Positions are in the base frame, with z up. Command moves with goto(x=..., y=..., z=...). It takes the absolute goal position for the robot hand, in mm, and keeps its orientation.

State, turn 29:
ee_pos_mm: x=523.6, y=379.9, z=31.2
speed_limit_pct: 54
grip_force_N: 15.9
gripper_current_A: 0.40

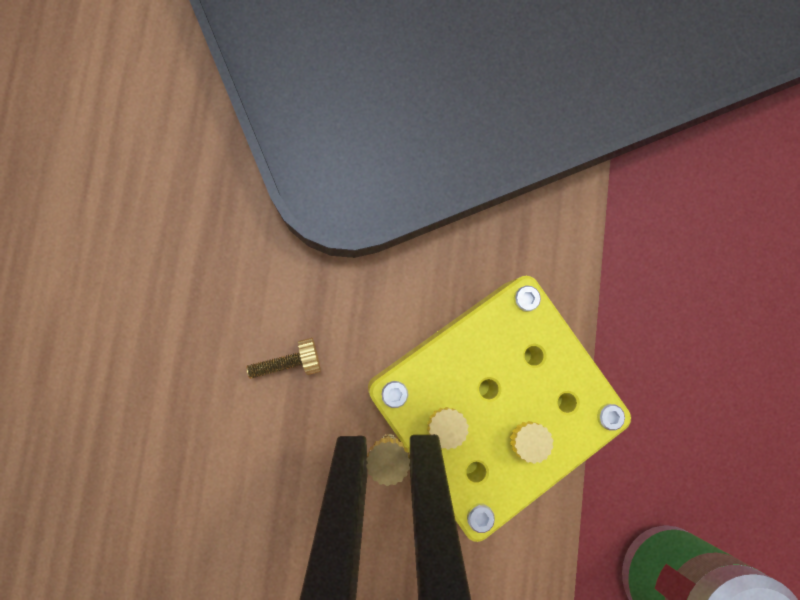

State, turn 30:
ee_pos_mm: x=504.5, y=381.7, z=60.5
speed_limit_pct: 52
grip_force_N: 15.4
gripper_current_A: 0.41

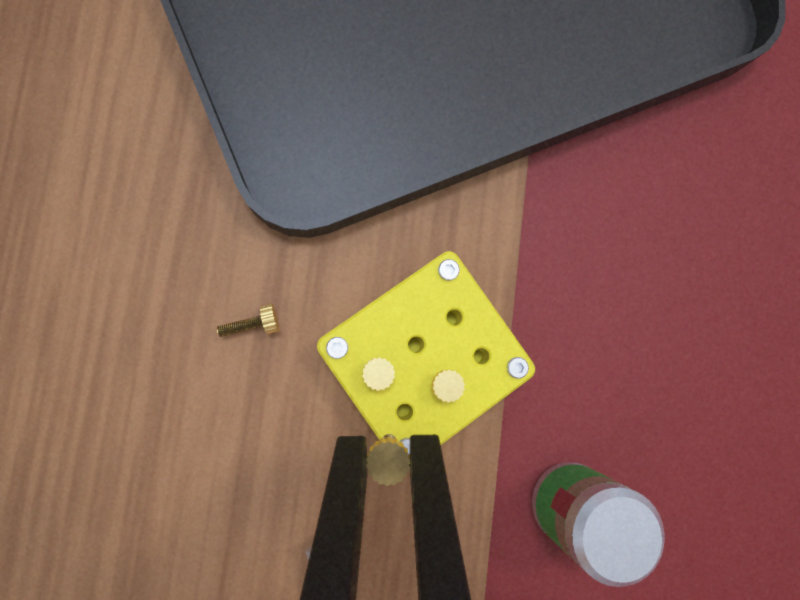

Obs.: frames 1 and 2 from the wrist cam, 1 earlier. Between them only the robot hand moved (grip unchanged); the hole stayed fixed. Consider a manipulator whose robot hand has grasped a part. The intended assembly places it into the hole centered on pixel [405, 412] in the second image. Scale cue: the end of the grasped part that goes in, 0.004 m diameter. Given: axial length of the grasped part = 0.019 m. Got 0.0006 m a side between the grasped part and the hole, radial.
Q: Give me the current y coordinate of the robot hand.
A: 381.7 mm
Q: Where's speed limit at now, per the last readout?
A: 52%
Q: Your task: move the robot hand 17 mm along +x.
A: goto(x=521.5, y=381.7, z=60.5)
